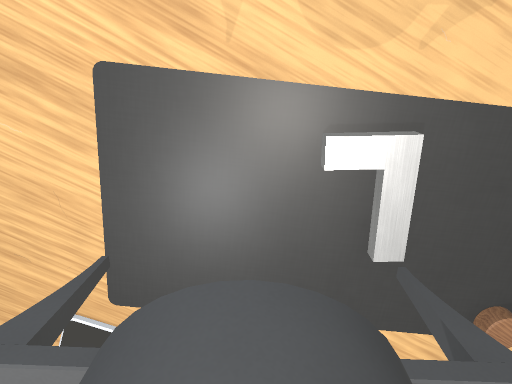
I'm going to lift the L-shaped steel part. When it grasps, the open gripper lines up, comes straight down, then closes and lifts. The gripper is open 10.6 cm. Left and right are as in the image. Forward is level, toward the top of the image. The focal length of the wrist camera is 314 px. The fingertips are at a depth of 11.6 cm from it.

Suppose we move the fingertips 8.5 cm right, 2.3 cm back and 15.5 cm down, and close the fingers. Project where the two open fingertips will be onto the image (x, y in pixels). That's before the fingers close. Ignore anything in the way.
(294, 185) and (419, 189)

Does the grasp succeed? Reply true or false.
true

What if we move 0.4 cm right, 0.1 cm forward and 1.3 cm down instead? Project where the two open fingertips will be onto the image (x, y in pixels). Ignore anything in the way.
(134, 240) and (394, 250)

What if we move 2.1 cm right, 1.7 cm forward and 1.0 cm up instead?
(151, 231) and (484, 243)
